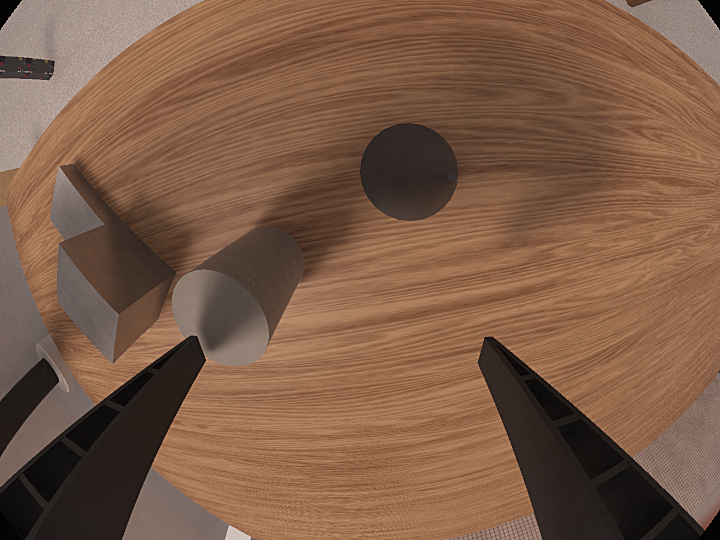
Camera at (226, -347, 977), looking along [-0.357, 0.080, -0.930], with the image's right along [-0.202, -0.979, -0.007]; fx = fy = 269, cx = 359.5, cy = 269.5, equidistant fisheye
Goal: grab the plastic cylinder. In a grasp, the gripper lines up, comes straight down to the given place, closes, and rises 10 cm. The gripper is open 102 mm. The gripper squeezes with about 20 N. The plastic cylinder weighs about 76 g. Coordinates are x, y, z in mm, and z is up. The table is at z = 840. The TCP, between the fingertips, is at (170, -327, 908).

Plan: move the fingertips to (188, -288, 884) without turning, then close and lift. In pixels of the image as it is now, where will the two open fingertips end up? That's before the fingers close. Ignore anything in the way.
(155, 294) and (362, 298)

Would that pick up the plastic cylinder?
Yes.

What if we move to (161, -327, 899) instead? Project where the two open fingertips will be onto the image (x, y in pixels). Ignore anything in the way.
(222, 354) and (471, 355)

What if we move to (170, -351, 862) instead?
(286, 287) and (490, 283)
